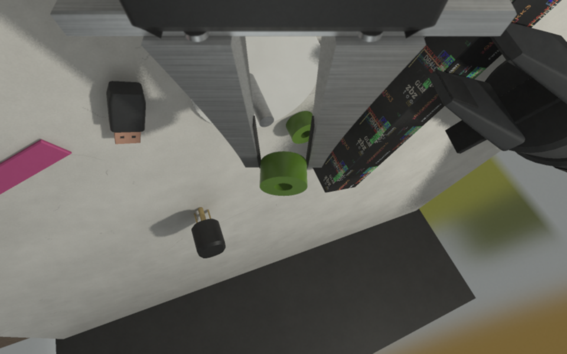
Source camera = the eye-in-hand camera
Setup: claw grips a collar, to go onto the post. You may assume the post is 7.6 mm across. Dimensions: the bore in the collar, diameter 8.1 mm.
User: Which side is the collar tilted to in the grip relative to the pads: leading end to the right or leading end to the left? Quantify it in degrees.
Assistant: 0°
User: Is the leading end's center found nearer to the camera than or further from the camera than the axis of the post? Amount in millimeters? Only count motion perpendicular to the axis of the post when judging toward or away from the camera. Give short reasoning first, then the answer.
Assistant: Leading end at [283, 162], post at [266, 121]
Gap along the axis ≈ 21.6 mm
Pushed straight on, it lands at [267, 127]
Its miss has a component of 5.1 px further from the camera
Scale that way ≈ 1.19 px/mm
Offset = 5.1 / 1.19 = 4.3 mm
Answer: 4.3 mm further
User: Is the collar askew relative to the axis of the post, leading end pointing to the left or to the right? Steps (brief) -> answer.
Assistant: Leading end at [283, 162]
10 mm back along its center line: [283, 182]
If it were straight, that would be at [291, 180]
The difference has a component of 8.0 px to the left
At about 2.22 px/mm, that's 8.0 / 2.22 = 3.6 mm
Its tail end leans asin(3.6 / 10) = 21° that way, so its leading end points to the right
Answer: Right
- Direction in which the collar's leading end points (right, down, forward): [0.00, -0.90, 0.43]
